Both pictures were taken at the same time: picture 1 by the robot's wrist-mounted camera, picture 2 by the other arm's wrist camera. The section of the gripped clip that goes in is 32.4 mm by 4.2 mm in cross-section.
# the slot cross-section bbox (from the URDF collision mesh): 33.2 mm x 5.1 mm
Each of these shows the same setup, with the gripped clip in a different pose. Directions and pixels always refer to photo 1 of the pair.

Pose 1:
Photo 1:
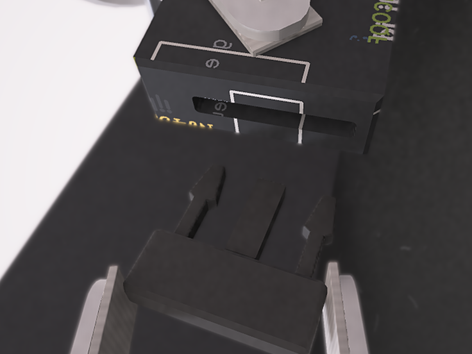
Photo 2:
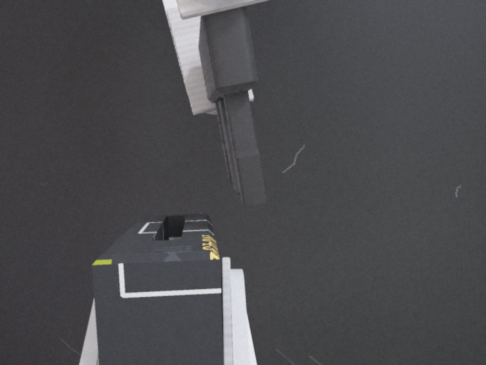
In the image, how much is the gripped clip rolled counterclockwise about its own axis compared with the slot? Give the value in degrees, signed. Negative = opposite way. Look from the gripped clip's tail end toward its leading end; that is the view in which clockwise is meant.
0.0
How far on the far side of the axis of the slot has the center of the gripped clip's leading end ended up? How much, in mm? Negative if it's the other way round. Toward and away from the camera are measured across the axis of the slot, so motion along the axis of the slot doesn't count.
+15.5
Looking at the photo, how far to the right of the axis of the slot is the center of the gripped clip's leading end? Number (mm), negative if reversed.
+4.1
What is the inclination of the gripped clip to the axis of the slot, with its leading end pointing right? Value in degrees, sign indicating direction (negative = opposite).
+7.4
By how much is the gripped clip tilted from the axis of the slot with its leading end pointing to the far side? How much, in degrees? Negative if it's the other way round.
+7.5
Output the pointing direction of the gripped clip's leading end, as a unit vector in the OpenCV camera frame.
[0.35, -0.75, 0.57]
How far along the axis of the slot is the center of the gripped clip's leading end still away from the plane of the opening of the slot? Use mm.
6.6 mm

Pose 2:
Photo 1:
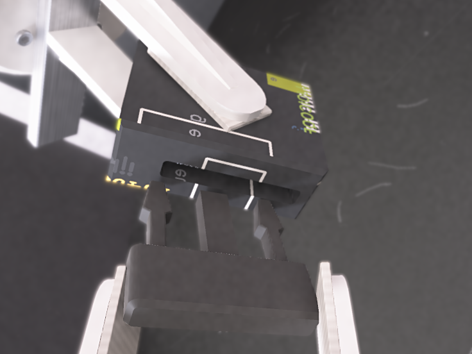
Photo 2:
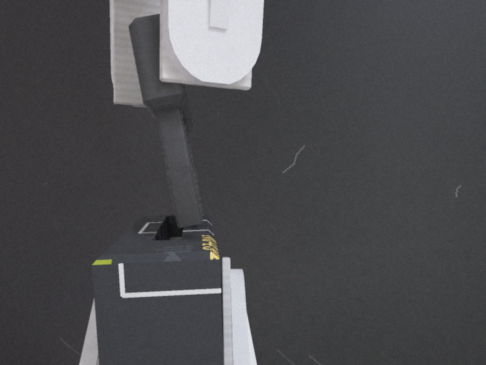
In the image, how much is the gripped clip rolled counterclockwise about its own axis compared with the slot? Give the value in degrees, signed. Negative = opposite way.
-0.8
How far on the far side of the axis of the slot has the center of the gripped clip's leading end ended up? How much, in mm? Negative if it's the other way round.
+3.1
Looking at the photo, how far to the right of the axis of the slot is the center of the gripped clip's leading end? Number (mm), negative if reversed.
-5.0
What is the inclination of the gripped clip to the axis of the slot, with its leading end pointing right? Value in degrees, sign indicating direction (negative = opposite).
-6.7
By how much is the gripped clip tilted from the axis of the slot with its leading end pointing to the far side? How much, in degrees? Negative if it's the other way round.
+6.7
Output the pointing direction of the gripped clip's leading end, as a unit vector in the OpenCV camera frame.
[-0.18, -0.63, 0.75]
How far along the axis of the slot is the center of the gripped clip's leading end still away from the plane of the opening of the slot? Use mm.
1.5 mm

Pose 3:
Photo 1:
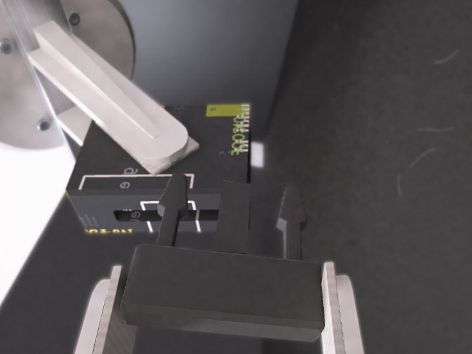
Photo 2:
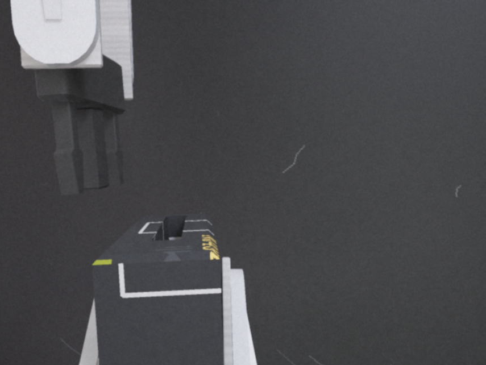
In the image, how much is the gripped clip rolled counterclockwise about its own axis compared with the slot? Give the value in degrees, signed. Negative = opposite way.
-9.5
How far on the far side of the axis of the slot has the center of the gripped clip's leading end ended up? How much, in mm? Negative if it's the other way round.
-23.3
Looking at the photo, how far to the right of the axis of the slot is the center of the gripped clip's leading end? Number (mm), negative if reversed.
+14.3
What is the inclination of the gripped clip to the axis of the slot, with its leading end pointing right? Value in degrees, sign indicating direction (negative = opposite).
+1.5
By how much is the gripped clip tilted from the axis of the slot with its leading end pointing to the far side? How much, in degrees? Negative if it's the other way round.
+0.9
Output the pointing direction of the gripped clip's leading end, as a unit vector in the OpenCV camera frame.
[0.03, -0.74, 0.68]
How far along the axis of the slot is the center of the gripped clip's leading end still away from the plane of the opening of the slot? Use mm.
7.6 mm
